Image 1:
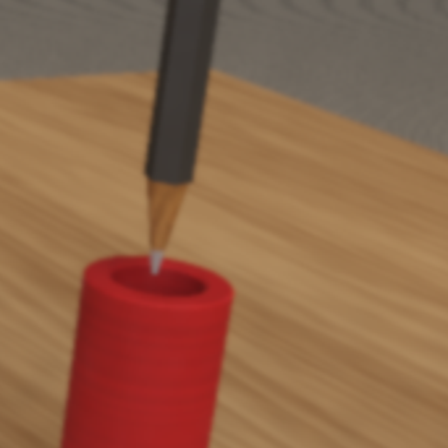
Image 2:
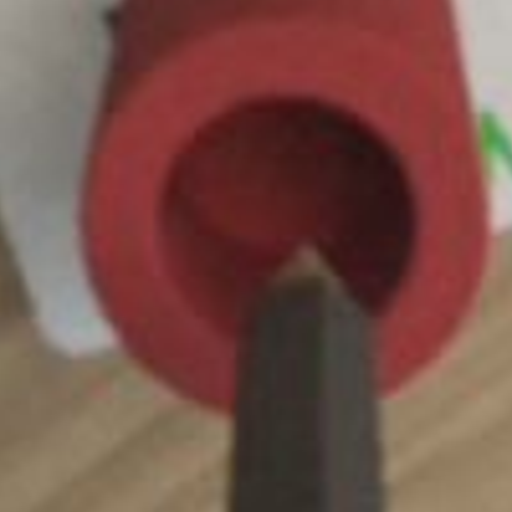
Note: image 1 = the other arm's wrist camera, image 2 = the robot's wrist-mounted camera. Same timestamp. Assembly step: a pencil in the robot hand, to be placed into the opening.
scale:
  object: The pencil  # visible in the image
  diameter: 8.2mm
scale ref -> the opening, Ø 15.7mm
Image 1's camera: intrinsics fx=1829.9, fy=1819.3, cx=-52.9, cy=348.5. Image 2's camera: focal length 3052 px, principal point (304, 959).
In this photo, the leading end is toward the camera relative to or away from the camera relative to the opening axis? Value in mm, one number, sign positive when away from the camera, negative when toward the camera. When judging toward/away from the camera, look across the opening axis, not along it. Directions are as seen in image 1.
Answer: -1
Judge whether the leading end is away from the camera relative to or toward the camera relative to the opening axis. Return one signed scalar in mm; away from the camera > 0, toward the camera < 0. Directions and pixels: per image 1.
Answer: -1
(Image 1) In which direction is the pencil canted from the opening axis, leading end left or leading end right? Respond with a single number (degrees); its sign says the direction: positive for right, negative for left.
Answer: 0
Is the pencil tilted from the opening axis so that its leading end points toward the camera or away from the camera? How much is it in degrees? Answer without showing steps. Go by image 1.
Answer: 0 degrees
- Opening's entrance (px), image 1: (158, 279)
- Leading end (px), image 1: (154, 272)
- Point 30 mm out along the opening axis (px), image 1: (184, 101)
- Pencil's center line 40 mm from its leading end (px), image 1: (189, 31)
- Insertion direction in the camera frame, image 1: [-0.10, 0.93, 0.37]
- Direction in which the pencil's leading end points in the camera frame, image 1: [-0.10, 0.93, 0.37]
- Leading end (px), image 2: (304, 253)
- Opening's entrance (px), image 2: (284, 229)
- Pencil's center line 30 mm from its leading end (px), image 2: (304, 431)
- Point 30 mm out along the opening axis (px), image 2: (281, 402)
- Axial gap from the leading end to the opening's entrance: 1 mm
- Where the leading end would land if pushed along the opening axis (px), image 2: (304, 246)
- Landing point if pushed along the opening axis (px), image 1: (153, 280)
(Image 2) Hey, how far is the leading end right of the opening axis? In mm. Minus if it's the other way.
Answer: +1
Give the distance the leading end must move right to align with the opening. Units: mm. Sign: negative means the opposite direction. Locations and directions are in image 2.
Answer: -1
